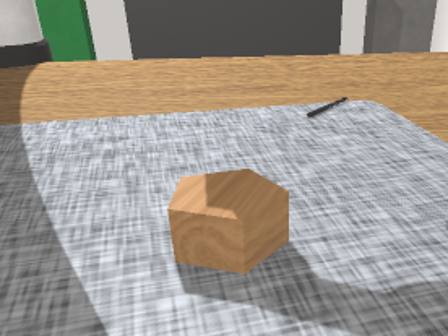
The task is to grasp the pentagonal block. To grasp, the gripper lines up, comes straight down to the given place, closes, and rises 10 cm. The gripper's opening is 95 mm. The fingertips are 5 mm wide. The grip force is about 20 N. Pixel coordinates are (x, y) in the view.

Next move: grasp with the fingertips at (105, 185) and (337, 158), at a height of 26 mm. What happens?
The fingers miss it, and close on air.
